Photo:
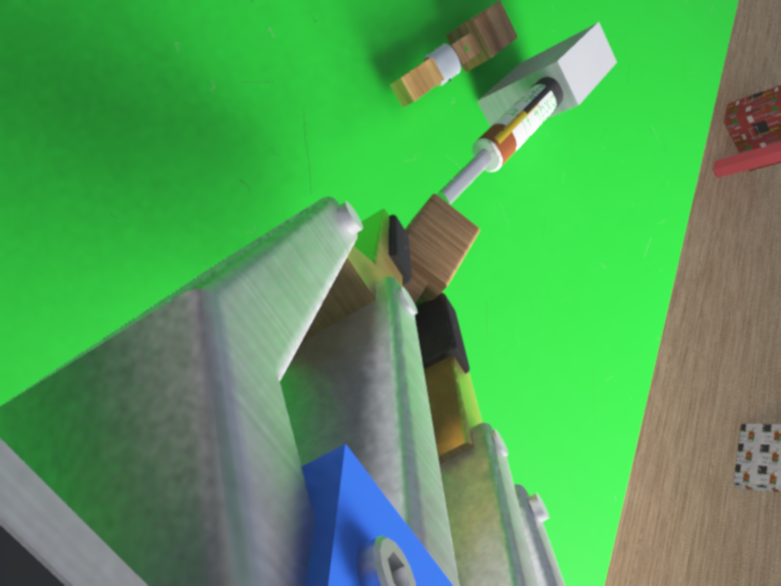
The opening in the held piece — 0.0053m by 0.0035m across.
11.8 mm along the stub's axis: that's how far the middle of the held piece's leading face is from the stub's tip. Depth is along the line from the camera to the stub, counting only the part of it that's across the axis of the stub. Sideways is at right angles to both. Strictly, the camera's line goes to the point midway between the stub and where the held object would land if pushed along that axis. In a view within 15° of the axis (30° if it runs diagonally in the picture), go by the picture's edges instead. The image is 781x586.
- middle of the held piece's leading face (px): (445, 224)
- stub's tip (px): (442, 199)
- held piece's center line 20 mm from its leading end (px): (413, 272)
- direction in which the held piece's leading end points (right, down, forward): [0.44, -0.66, 0.61]
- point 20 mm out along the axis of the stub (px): (405, 237)
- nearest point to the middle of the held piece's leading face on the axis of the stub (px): (421, 221)
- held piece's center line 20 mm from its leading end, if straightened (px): (405, 267)
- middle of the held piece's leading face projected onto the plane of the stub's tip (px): (466, 202)

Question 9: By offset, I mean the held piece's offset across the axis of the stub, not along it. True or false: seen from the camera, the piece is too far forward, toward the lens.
True

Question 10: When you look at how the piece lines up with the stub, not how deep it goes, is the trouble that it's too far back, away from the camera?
No

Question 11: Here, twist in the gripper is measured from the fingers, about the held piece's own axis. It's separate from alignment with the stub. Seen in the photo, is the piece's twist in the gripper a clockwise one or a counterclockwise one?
It's a counterclockwise twist.

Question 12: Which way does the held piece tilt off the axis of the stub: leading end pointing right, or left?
left

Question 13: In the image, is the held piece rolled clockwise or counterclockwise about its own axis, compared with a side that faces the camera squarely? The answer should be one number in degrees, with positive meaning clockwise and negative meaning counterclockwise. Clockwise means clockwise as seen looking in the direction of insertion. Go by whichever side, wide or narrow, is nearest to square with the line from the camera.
+7

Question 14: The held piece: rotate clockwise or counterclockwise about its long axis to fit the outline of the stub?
clockwise
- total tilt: 7°
